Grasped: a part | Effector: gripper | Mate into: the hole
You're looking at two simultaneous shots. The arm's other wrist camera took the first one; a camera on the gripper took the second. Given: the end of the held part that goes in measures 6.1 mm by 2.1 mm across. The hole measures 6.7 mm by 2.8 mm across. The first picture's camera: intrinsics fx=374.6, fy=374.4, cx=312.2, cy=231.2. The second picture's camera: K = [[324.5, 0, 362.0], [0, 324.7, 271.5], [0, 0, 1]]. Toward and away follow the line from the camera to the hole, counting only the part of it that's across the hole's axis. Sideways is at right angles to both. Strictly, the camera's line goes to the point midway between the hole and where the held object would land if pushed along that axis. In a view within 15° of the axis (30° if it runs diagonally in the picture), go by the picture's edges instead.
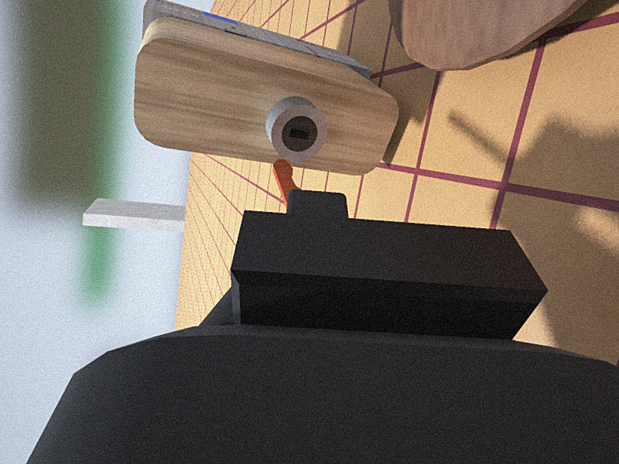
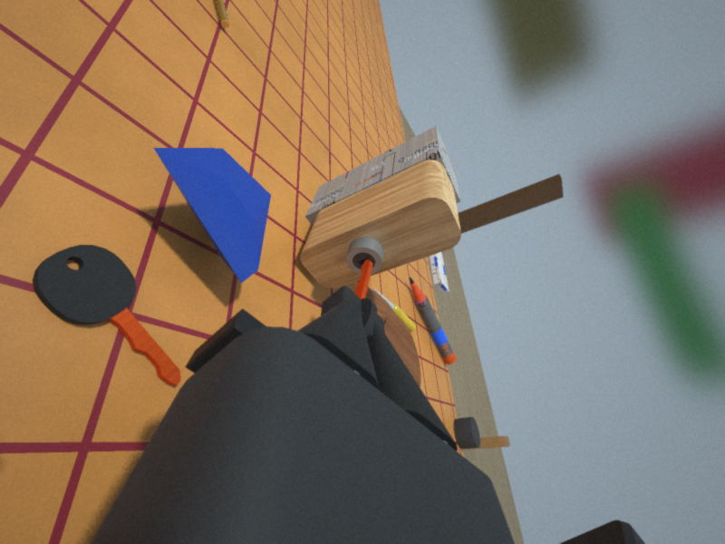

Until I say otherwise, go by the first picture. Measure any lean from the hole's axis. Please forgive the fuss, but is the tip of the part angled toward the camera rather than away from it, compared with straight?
Yes
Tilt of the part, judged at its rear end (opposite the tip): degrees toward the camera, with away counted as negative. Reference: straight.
-3°
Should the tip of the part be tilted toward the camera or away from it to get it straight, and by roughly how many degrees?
Away from the camera, 3°
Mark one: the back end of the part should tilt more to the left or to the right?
right
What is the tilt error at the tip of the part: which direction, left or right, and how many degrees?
Right, 3°
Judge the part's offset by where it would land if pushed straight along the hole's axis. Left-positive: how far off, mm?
10 mm
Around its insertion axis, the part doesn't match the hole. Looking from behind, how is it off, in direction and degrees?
Counter-clockwise by 12°
